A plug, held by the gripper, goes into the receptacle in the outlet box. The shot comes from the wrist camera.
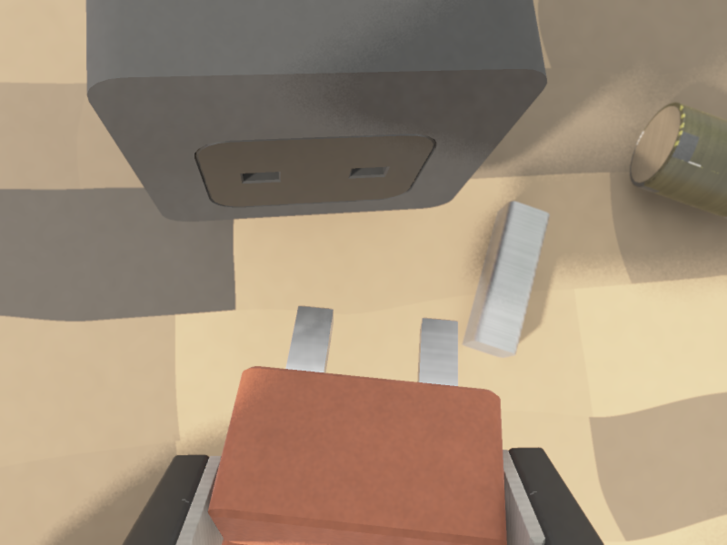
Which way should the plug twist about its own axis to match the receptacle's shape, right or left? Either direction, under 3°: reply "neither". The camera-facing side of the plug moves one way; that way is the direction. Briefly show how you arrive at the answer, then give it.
Across its leading end, its midline runs from x=299, y=309 to x=456, y=325
Matched to the receptacle, that would run from x=299, y=305 to x=454, y=329
So it's rolled about 6° left
=> Right
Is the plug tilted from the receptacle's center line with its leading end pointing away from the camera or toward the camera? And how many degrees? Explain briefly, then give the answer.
If it were straight, the plug would be seen about 83° from end-on
It's seen about 57° from end-on
Its back end leans 83 - 57 = 26° toward the camera, so its leading end points away from the camera
=> Away, 26°
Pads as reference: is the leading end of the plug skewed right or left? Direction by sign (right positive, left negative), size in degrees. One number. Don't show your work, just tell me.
+7
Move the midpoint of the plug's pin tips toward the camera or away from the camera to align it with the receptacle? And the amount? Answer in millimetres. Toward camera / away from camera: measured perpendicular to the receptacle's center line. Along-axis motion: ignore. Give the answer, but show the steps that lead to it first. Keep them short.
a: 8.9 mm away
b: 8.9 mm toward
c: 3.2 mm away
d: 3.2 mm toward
Leading end at x=377, y=317, receptacle at x=315, y=175
Gap along the axis ≈ 31.4 mm
Pushed straight in, it lands at x=360, y=154
Its miss has a component of 17.0 px toward the camera
Scale that way ≈ 1.92 px/mm
Offset = 17.0 / 1.92 = 8.9 mm
=> a
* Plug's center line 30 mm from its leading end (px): x=360, y=485
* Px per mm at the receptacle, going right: 4.9
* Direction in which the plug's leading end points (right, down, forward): [0.10, -0.79, 0.61]
